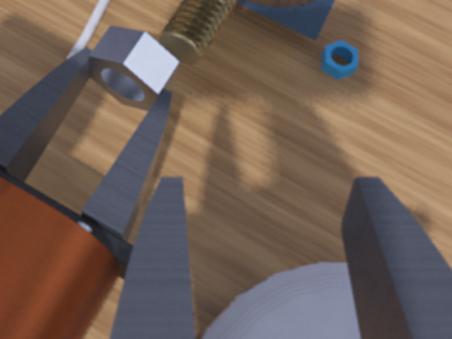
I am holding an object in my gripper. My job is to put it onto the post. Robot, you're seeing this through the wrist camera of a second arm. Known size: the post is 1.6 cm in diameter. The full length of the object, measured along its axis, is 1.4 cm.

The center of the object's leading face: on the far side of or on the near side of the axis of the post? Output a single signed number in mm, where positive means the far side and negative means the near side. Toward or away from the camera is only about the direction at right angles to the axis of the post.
7.8
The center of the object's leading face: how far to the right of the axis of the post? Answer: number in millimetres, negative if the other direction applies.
-8.8
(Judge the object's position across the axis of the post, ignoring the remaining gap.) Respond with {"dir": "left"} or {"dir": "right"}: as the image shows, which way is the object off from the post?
{"dir": "left"}
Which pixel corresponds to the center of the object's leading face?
[143, 53]
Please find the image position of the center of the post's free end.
[178, 49]
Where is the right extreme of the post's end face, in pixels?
[197, 61]
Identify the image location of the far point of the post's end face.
[172, 58]
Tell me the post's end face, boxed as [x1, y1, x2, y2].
[159, 34, 198, 64]
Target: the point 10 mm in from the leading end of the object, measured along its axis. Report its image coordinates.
[128, 76]
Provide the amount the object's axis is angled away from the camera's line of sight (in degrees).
64°
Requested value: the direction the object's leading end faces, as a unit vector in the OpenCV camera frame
[0.51, -0.75, 0.42]
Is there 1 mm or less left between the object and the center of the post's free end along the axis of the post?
no
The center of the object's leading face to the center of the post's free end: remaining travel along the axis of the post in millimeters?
4.1 mm
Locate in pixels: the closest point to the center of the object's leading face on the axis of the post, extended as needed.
[172, 59]
